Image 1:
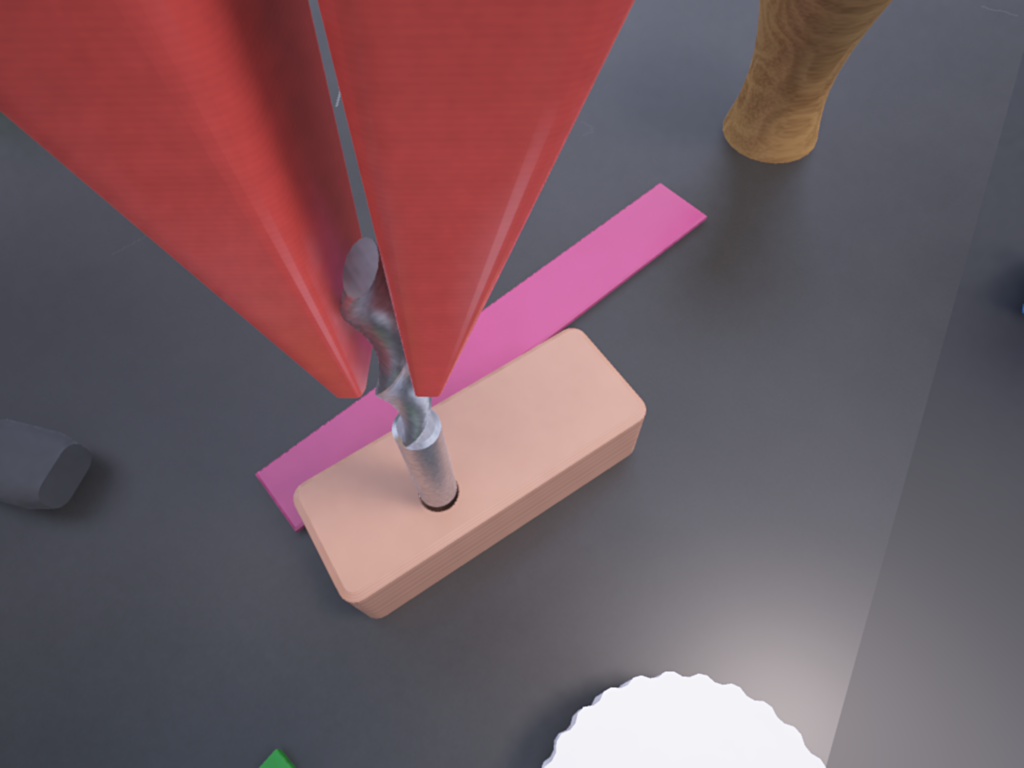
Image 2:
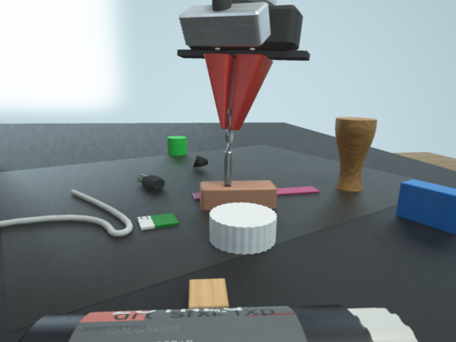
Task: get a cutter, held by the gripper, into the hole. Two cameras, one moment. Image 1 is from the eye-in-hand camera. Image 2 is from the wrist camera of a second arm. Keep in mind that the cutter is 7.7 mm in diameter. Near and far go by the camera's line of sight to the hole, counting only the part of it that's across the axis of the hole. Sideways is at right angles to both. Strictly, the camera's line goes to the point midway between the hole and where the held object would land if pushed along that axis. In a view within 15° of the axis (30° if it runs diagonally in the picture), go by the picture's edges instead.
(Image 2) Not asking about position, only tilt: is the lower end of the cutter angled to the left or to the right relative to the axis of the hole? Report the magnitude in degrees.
1° left
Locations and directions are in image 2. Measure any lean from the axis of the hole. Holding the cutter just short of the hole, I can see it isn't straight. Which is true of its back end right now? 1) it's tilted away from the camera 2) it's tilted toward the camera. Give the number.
2
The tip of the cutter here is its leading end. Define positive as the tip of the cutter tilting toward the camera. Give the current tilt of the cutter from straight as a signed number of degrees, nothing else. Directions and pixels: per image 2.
-3
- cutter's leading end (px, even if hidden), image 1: (438, 489)
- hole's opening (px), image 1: (439, 492)
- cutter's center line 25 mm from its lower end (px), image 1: (422, 444)
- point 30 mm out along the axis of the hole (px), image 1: (413, 432)
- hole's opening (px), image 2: (227, 185)
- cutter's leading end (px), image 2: (227, 183)
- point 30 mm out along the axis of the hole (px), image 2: (228, 155)
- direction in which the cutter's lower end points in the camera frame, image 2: [-0.04, 0.96, 0.29]
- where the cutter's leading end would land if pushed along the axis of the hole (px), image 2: (227, 185)
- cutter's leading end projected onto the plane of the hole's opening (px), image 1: (439, 492)
